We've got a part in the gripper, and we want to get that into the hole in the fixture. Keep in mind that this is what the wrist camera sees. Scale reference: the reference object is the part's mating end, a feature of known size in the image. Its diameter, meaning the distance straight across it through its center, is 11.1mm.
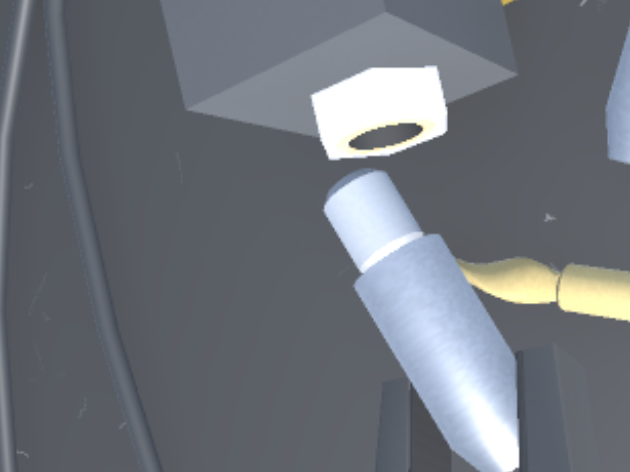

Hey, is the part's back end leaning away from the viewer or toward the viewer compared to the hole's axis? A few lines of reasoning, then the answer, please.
If it were straight, the part would be seen about 77° from end-on
It's seen about 72° from end-on
Its back end leans 77 - 72 = 5° toward the viewer, so its tip points away from the viewer
Answer: toward
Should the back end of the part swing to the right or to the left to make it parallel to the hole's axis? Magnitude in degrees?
left, 18°
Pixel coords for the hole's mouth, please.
(386, 136)
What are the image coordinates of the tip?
(350, 183)
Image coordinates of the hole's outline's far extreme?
(387, 146)
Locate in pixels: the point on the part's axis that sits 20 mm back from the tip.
(417, 295)
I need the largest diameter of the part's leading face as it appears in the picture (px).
51 px
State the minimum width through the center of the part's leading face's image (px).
16 px
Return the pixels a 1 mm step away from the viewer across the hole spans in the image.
1.8
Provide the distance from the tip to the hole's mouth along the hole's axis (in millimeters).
5.7 mm
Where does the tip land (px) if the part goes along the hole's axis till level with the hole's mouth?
(341, 146)
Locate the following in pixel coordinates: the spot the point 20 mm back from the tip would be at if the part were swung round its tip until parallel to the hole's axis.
(379, 312)
